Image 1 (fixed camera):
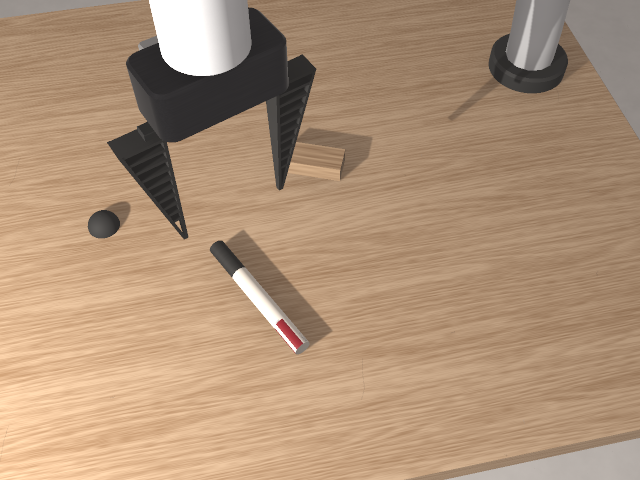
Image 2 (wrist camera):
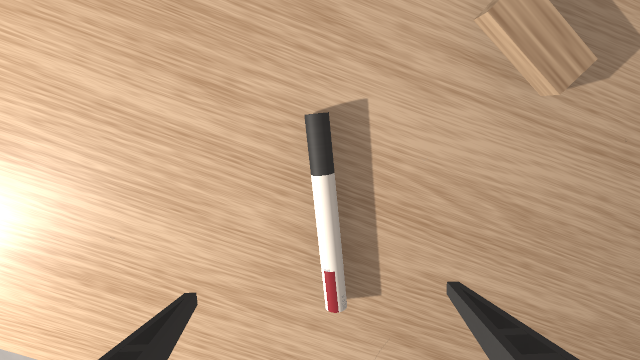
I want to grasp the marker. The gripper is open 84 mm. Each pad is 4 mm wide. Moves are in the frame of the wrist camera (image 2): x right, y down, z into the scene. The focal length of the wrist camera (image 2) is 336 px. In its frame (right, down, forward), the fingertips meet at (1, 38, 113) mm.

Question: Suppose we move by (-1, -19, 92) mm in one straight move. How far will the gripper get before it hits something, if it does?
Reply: All the way

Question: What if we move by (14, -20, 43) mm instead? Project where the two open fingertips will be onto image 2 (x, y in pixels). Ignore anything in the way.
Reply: (261, 222) and (441, 215)
